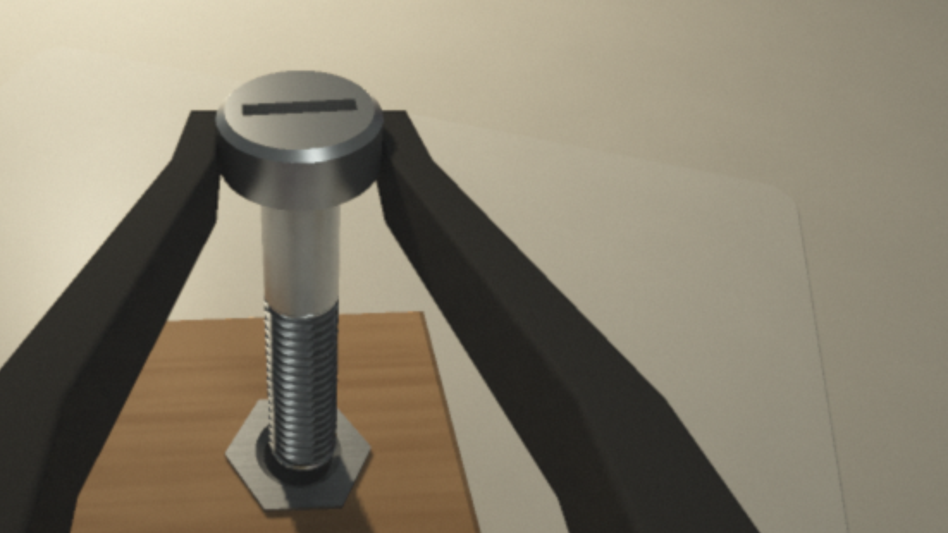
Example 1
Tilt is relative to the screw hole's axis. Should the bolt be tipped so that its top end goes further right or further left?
right

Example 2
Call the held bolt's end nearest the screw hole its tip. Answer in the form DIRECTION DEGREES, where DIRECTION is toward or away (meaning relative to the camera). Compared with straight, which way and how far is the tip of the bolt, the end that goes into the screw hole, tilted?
toward 2

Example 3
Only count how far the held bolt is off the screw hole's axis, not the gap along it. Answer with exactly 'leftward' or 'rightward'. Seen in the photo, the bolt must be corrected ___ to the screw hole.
leftward

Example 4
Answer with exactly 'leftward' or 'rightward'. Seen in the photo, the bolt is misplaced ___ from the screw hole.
rightward

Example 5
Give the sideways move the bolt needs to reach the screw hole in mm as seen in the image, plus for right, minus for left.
-1 mm
